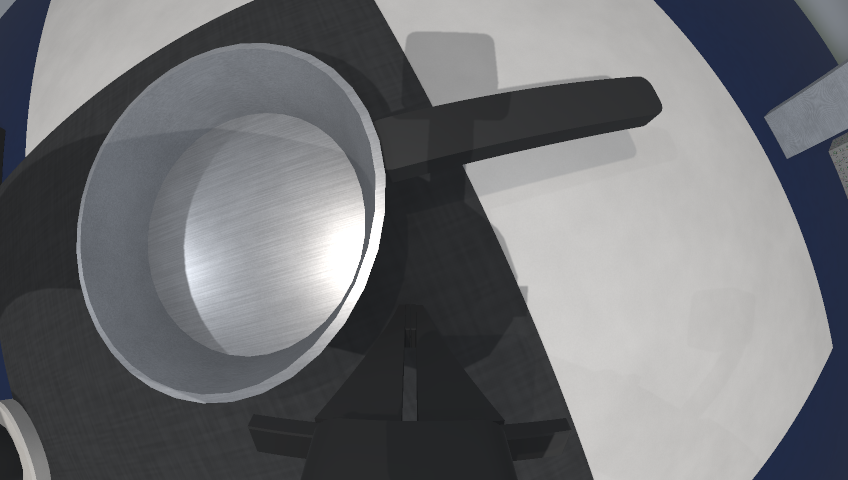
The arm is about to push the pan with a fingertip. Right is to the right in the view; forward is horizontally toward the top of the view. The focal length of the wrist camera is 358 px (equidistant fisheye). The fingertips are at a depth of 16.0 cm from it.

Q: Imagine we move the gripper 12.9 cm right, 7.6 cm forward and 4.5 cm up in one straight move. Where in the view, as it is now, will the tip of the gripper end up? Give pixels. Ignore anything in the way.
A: (685, 135)

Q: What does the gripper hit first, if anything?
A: Nothing
